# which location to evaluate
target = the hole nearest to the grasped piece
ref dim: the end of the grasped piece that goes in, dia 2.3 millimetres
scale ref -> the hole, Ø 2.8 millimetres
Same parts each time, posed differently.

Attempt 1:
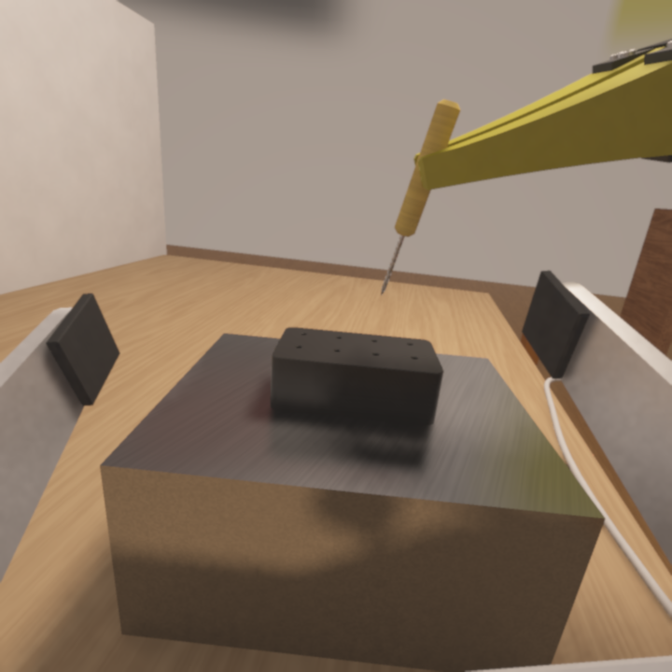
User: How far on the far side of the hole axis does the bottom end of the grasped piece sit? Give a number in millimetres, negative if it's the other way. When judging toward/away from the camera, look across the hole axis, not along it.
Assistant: -2.4
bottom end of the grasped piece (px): [381, 295]
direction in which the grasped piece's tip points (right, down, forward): [-0.27, 0.85, 0.45]

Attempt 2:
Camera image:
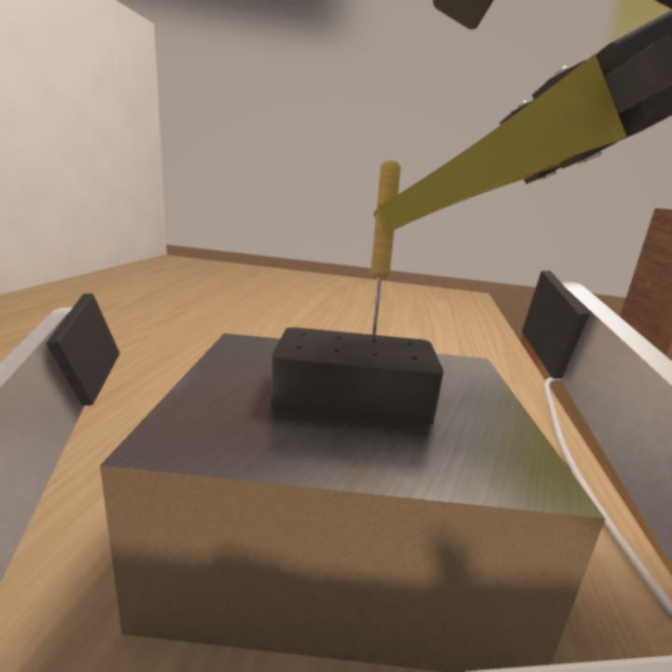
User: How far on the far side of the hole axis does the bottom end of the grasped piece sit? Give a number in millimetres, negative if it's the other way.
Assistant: -1.1
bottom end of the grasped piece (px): [373, 339]
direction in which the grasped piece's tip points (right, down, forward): [-0.08, 0.98, 0.16]

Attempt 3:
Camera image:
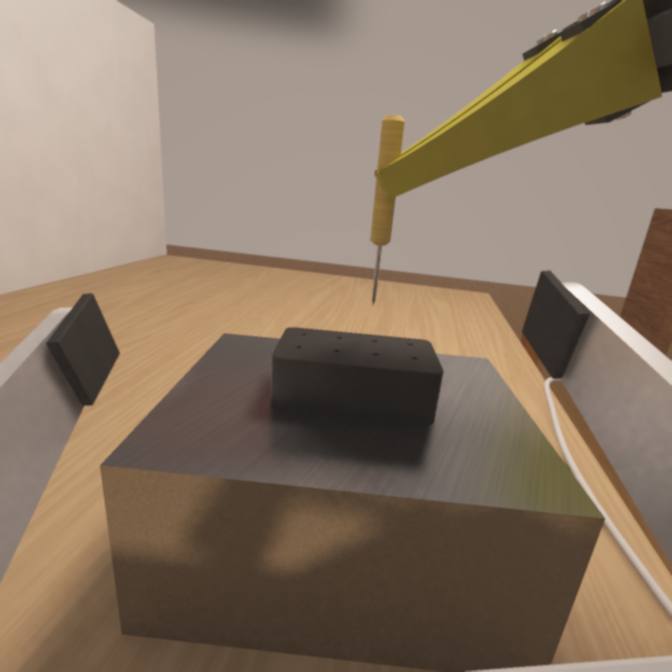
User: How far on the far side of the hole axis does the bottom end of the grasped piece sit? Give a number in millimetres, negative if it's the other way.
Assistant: +4.2
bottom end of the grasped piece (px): [373, 305]
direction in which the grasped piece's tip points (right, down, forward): [-0.07, 0.91, 0.40]

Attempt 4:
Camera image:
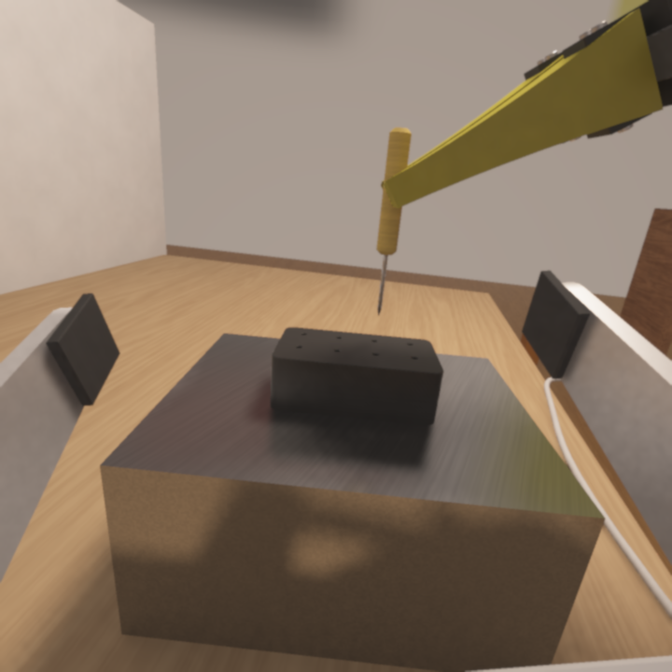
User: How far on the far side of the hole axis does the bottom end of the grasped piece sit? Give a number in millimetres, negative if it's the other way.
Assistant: +1.9
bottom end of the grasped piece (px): [378, 315]
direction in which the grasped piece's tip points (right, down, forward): [-0.08, 0.94, 0.34]

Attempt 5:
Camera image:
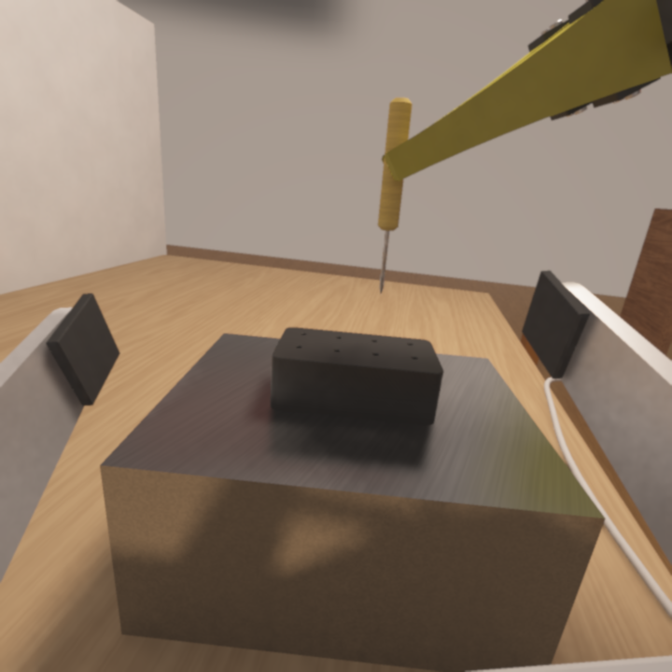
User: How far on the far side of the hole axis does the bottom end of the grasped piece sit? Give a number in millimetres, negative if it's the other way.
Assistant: +1.3
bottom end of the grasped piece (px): [380, 294]
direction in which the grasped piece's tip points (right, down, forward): [-0.07, 0.94, 0.34]

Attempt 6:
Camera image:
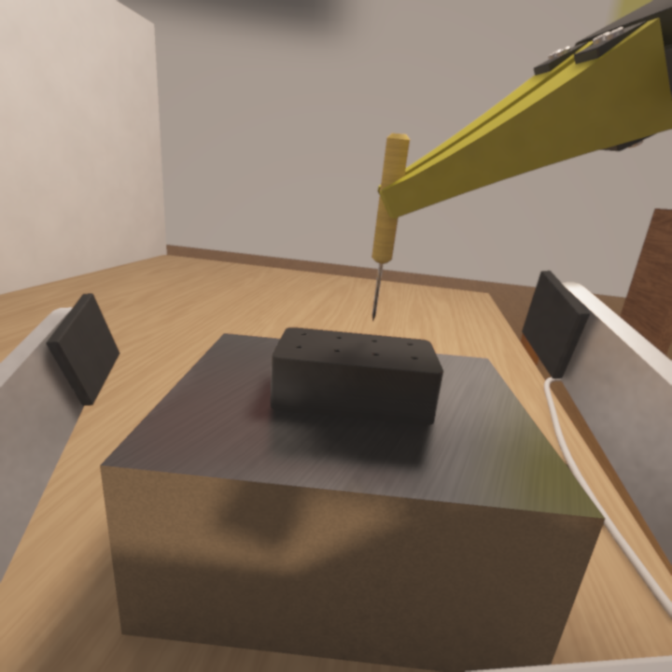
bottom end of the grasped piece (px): [373, 321]
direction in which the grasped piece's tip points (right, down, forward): [-0.09, 0.89, 0.44]

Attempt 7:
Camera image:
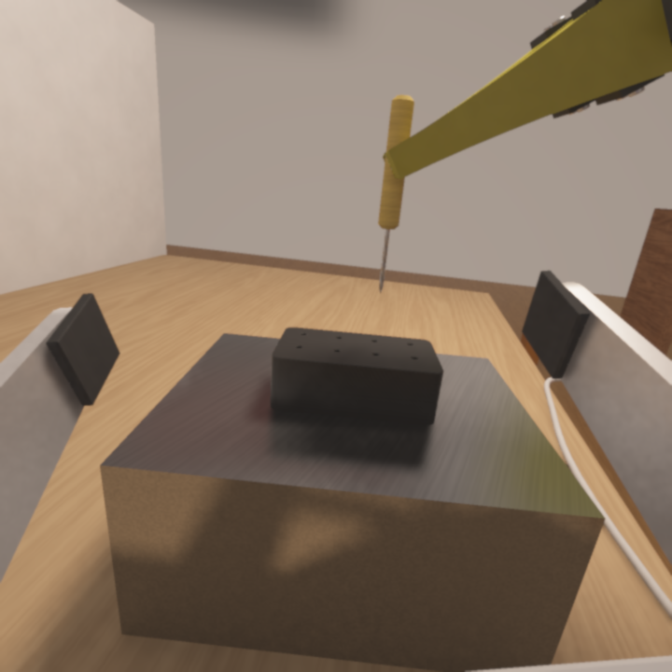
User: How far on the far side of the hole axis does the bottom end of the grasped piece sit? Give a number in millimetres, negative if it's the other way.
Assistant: 0.0
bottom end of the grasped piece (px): [380, 293]
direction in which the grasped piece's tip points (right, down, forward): [-0.08, 0.94, 0.34]

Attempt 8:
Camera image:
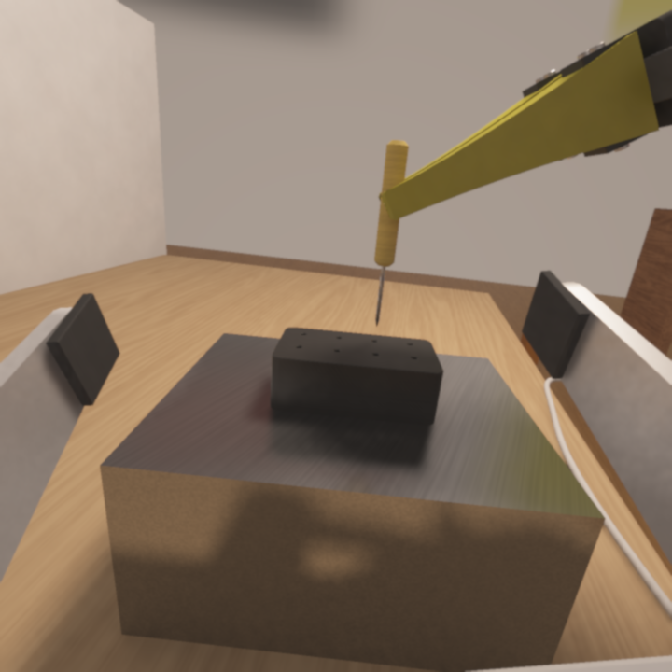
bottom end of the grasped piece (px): [376, 326]
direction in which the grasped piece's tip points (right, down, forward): [-0.08, 0.94, 0.33]
